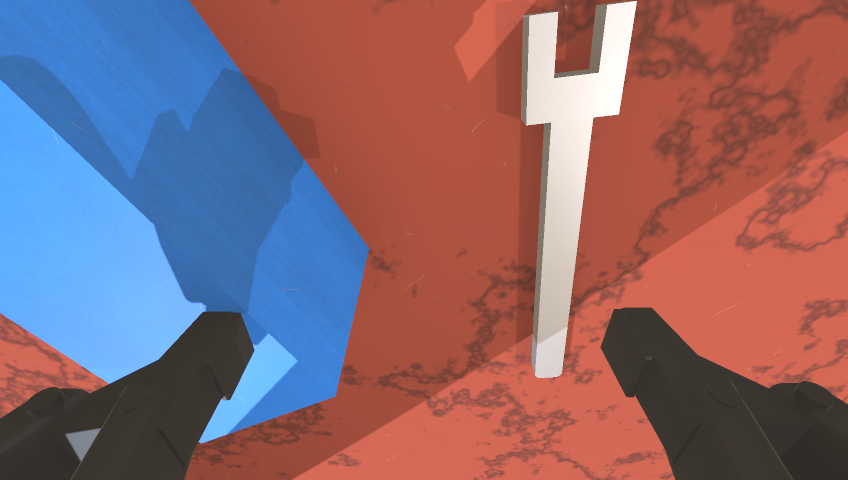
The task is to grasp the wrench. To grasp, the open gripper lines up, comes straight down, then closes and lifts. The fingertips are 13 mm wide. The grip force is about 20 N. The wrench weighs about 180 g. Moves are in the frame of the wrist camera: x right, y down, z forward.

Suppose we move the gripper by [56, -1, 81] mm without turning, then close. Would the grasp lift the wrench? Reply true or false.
true

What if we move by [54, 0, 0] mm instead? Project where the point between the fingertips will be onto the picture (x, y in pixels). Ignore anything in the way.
[657, 329]

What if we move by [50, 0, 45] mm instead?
[565, 298]

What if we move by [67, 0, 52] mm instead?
[605, 295]

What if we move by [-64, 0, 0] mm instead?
[153, 329]
